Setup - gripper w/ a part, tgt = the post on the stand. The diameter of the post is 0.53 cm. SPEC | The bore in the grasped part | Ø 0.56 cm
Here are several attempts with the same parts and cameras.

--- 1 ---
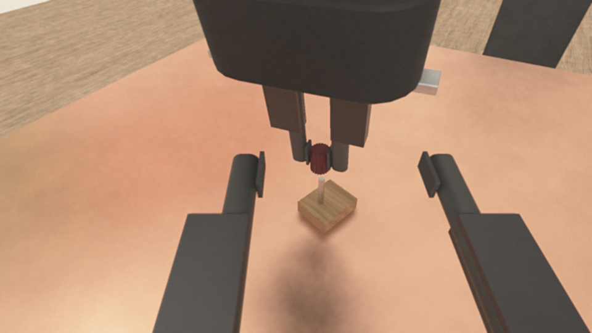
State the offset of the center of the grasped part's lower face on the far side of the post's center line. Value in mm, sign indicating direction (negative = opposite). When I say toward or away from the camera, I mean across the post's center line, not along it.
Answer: 0.6
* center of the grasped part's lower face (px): [319, 168]
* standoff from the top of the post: 10.3 mm

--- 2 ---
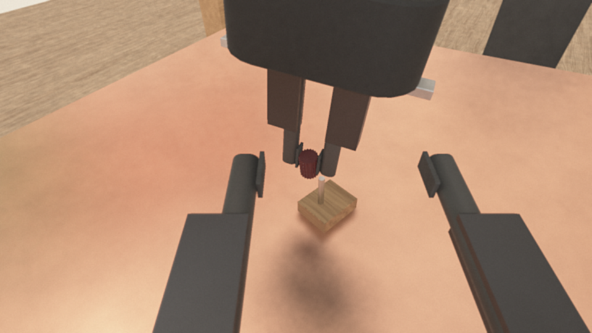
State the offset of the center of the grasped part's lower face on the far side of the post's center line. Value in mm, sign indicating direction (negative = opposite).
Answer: 3.4
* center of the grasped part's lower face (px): [309, 171]
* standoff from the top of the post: 3.7 mm

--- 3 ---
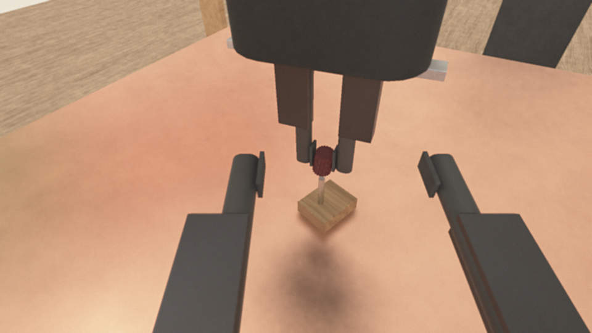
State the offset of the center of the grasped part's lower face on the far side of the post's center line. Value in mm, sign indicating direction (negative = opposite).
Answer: 1.5
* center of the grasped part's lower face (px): [321, 169]
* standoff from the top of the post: 8.0 mm

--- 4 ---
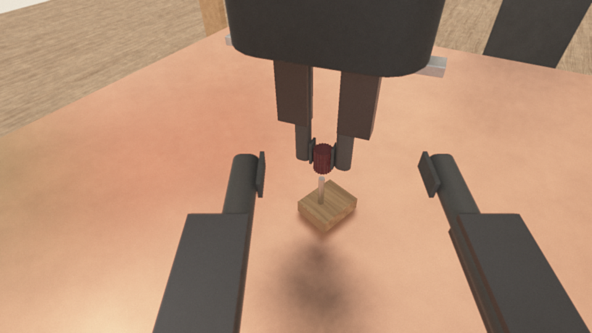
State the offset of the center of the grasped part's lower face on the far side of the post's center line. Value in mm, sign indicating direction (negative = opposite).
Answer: 1.5
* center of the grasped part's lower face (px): [322, 168]
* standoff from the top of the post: 9.6 mm

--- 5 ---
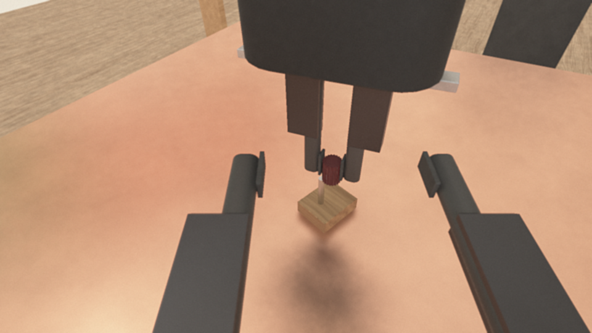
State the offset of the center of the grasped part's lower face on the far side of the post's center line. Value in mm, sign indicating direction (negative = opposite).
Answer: -3.4
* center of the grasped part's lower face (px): [331, 179]
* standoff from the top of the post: 3.0 mm

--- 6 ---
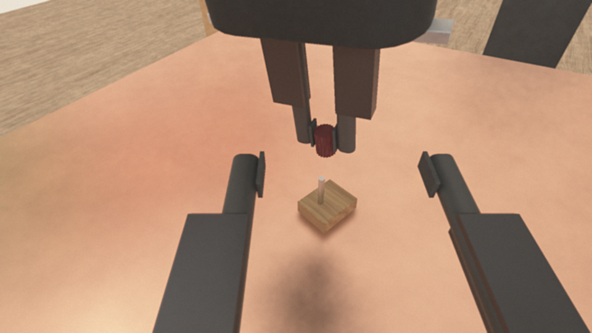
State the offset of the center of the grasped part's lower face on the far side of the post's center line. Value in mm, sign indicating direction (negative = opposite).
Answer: -1.5
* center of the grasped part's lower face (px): [326, 150]
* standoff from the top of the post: 30.3 mm

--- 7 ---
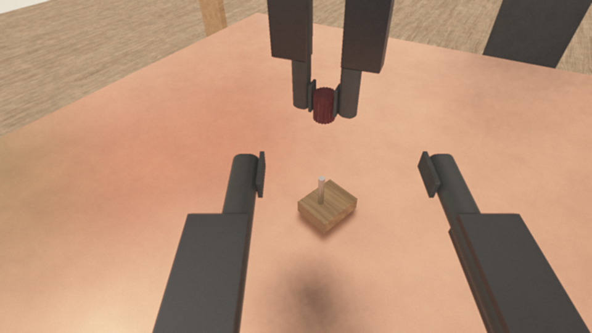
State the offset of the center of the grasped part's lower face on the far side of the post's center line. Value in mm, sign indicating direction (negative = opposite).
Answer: 0.0
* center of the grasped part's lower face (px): [323, 118]
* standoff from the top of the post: 57.9 mm

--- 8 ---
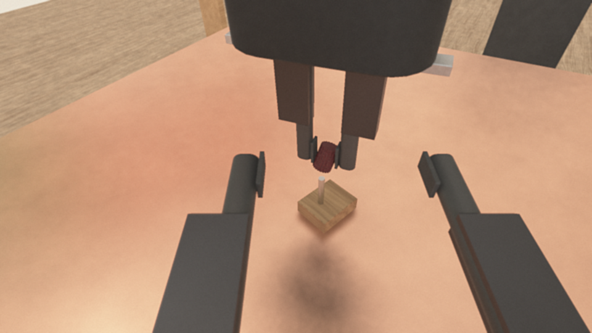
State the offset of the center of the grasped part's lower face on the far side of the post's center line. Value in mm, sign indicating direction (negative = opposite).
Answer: -1.2
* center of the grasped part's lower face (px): [321, 167]
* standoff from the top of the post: 12.8 mm
